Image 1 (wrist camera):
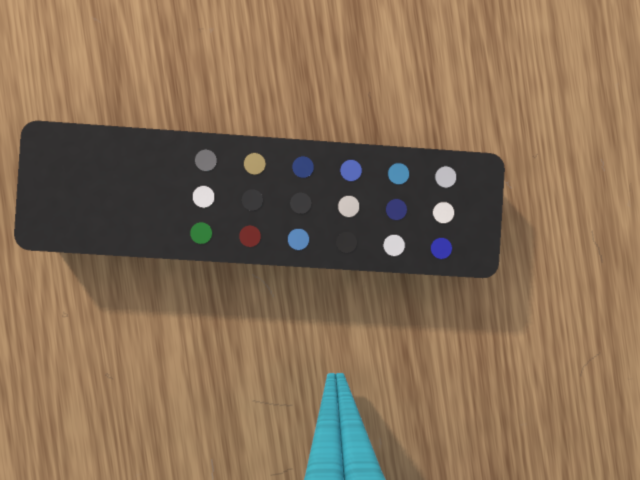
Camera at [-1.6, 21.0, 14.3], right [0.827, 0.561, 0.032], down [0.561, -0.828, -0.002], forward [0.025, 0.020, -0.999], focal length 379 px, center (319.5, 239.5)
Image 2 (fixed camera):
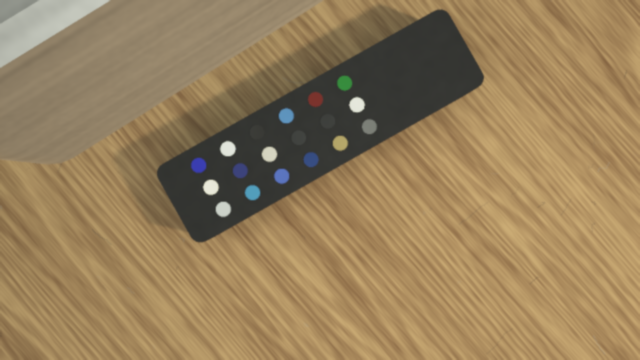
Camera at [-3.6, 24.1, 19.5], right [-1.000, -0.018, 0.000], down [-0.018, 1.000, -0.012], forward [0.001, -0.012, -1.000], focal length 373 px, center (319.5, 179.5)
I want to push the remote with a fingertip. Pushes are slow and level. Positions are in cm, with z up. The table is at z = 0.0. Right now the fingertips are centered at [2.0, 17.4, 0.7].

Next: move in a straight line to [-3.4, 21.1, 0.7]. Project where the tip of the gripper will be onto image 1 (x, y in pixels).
[267, 212]

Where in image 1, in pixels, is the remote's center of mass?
[267, 203]

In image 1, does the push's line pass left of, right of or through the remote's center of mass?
Through it

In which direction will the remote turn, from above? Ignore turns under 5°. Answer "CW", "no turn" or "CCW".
no turn
